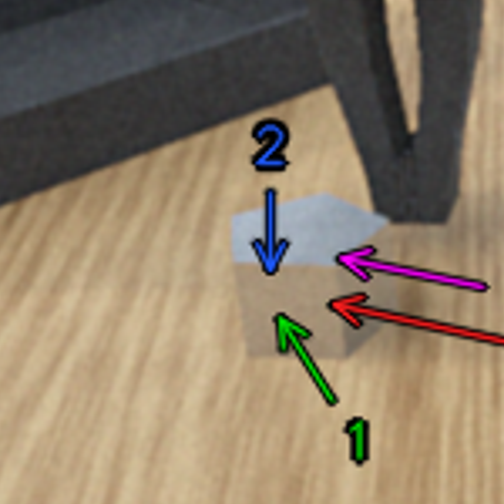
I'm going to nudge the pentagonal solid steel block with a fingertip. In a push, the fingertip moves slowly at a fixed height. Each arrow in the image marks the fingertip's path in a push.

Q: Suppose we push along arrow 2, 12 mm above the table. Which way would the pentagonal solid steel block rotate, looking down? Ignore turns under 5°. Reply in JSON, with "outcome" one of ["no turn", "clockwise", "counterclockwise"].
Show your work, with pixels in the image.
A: The push goes from [270, 192] to [270, 269].
In the image, it goes mostly down.
The center of mass is at [308, 277]. Projected to the push's height, it's at [309, 282].
The push's line passes left of the center of mass.
Pushing down, left of the center of mass, turns it counterclockwise.
Answer: {"outcome": "counterclockwise"}
